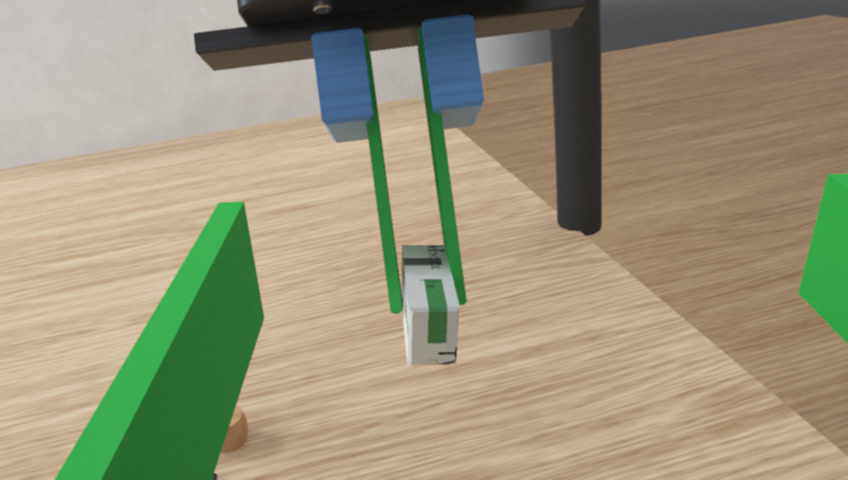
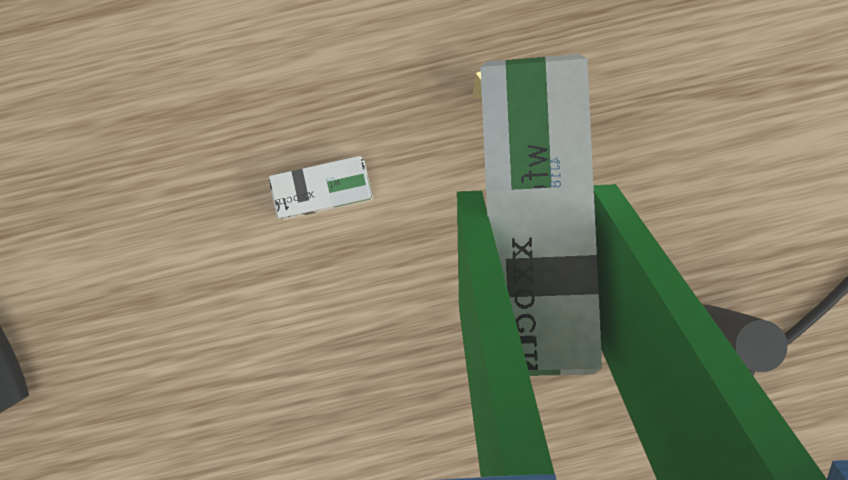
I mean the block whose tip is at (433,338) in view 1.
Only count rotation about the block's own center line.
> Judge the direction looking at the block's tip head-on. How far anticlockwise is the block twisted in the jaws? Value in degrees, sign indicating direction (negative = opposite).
-8
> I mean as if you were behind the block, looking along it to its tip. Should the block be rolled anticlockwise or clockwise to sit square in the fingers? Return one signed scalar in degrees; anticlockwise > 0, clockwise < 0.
-8
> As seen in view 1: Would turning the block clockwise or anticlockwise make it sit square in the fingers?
Anticlockwise
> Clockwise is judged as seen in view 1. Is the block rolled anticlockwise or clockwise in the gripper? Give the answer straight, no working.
Clockwise
